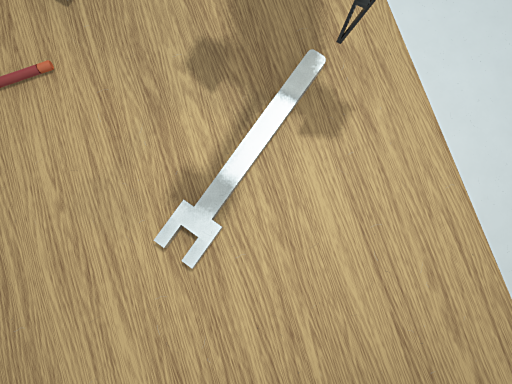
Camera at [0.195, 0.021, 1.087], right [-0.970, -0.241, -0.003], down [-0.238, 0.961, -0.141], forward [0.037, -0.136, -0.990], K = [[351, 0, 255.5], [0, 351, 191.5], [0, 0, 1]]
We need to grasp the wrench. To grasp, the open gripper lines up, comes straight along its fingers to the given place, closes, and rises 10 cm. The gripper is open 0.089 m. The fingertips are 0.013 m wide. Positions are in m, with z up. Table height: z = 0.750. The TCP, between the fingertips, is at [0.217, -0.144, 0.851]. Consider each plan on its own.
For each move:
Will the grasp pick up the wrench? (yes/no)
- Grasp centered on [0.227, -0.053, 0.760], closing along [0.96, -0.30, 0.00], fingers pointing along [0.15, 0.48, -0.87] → yes
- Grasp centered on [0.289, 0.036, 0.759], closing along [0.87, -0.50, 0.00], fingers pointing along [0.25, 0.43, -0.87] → no
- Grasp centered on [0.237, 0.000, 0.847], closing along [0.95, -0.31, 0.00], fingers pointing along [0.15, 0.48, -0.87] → no
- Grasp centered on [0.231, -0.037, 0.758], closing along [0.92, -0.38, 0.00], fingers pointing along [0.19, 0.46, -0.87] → yes
